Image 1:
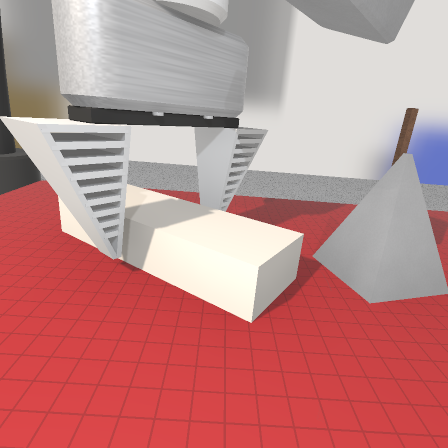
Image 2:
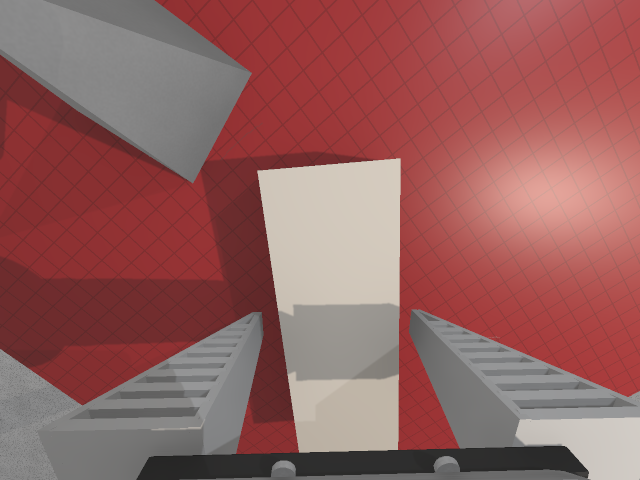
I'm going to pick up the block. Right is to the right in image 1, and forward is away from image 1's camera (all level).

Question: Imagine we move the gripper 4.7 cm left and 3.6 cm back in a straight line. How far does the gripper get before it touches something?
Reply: About 1.2 cm
